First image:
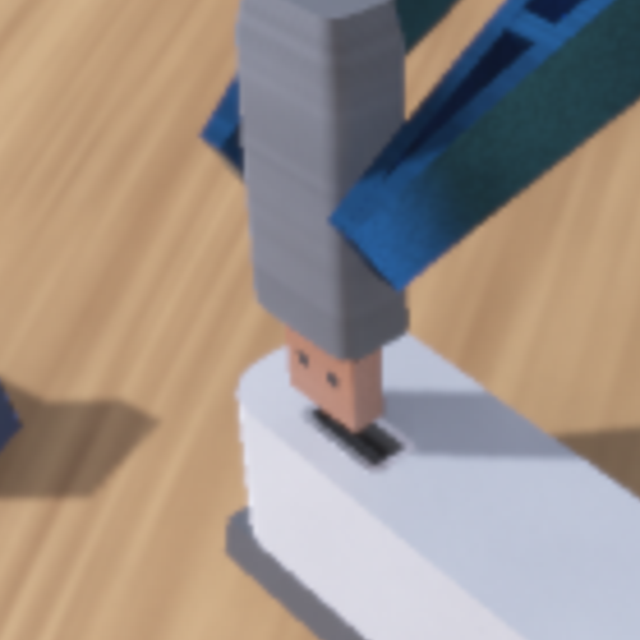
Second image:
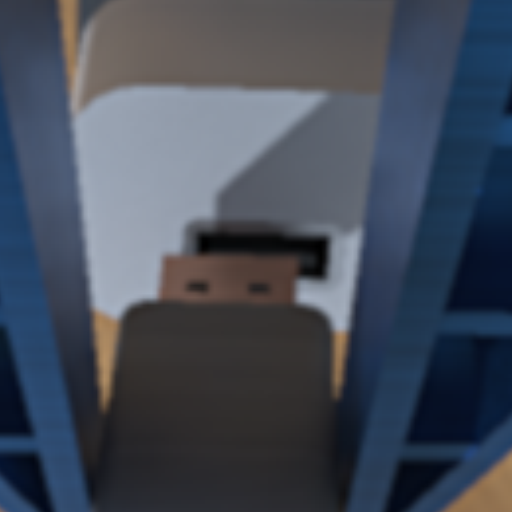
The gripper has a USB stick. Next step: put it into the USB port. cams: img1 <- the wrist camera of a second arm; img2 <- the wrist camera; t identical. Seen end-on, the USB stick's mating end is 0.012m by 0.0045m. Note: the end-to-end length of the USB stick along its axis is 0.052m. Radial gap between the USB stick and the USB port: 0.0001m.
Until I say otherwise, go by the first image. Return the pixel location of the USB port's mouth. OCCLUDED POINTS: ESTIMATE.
(357, 430)
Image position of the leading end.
(336, 400)
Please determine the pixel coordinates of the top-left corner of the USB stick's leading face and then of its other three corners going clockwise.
(288, 385), (318, 368), (385, 416), (355, 434)
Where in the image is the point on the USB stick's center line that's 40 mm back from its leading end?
(320, 89)
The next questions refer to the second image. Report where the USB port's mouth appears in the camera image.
(262, 255)
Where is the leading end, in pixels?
(229, 277)
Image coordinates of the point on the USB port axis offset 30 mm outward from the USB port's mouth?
(265, 449)
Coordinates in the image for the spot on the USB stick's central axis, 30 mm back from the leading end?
(218, 476)
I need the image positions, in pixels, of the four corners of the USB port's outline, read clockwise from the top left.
(195, 229), (332, 234), (328, 281), (193, 276)
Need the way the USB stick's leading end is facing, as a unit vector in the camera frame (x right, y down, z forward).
[0.05, -0.59, 0.81]
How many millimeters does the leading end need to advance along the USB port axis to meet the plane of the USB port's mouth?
2.9 mm
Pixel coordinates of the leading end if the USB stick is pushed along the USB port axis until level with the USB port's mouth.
(229, 260)
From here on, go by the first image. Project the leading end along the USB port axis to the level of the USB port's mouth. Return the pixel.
(337, 420)
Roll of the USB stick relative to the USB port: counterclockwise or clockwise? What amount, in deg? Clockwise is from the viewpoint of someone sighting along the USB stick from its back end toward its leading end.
counterclockwise, 1°
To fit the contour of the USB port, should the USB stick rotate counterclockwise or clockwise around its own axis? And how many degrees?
clockwise, 1°
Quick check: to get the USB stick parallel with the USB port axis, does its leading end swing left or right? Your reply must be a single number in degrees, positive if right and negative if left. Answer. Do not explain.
-1
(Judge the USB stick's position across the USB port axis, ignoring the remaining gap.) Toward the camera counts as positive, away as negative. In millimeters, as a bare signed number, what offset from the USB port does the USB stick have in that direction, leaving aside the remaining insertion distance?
-2.0
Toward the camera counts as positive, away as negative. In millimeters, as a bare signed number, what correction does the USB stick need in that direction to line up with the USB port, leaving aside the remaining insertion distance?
2.0
